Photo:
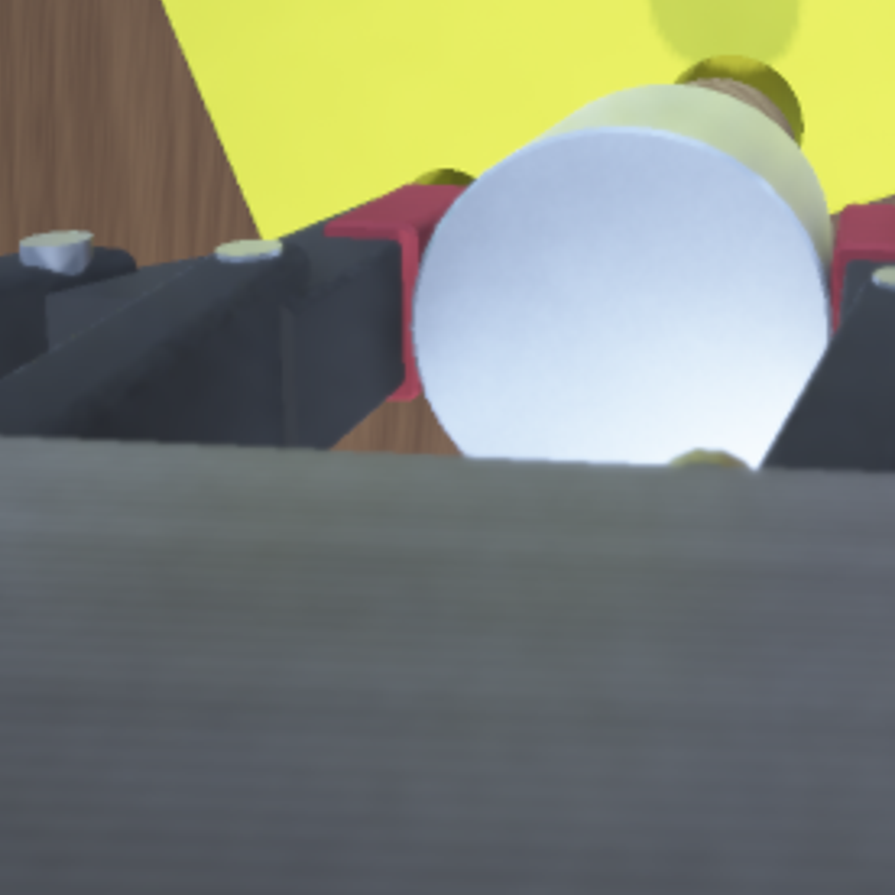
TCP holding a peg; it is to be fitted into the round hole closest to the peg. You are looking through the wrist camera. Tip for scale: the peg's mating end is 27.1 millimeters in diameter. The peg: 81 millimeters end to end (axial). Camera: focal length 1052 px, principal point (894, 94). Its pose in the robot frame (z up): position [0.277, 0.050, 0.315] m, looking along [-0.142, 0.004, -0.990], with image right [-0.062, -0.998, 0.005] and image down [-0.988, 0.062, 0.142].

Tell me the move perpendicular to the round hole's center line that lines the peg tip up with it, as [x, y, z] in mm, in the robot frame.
[1.1, 1.0, 0.0]
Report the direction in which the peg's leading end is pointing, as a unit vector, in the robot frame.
[0.00, 0.05, -1.00]
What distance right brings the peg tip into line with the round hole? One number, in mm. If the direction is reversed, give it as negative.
-1.1
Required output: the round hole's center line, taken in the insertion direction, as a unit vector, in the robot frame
[0.00, 0.00, -1.00]
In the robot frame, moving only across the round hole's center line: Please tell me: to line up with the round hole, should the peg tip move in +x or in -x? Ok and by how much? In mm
+x, 1.1 mm
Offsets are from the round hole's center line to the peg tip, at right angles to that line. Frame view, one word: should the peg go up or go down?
up
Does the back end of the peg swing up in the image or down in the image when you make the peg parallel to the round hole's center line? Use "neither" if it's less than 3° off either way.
neither
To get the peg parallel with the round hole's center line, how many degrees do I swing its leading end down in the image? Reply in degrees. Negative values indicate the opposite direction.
0
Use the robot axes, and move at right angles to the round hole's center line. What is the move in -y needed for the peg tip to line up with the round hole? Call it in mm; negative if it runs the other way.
-1.0
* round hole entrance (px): (731, 126)
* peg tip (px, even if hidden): (717, 156)
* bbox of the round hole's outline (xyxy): [659, 55, 803, 196]
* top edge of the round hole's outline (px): (730, 54)
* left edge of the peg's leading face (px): (648, 157)
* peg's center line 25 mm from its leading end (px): (698, 191)
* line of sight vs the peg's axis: 13°
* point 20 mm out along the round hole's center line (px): (714, 146)
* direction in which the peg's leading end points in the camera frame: [-0.06, -0.14, 0.99]
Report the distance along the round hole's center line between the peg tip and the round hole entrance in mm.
Unclear when looking along the axis: about 5 to 27 mm. A look from the side would help.
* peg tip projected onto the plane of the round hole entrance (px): (737, 131)
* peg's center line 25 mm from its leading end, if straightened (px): (689, 191)
